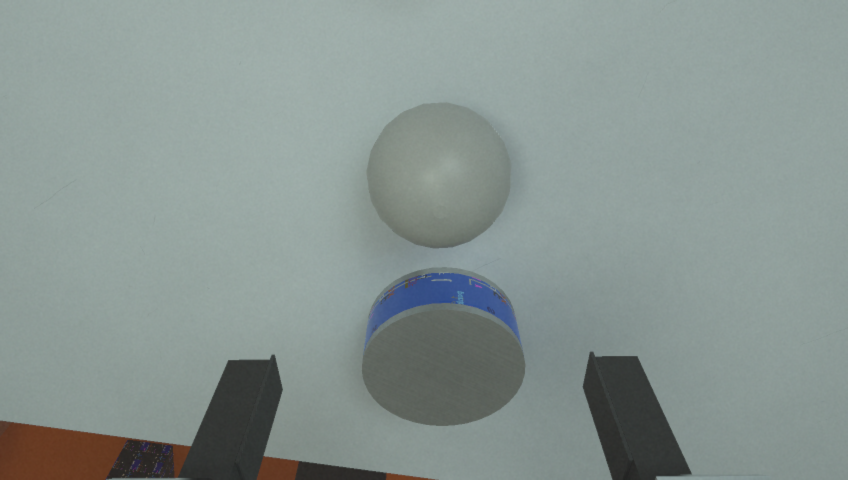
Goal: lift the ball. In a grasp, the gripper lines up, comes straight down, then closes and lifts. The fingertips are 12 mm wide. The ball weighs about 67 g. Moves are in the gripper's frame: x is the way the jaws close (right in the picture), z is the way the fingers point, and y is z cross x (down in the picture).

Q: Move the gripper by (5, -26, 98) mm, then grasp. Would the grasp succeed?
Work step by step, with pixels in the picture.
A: Open fingertips: (341, 124) and (541, 121)
Their height above the table: 42 mm
Way in: clear.
The fingers overlap it by 7 mm from their tips.
They meet a corner or a slope.
That's too steep for friction to hold.
Answer: No

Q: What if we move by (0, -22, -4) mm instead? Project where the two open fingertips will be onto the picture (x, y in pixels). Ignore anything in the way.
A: (257, 312) and (606, 309)

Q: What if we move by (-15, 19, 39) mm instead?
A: (269, 324) and (498, 322)
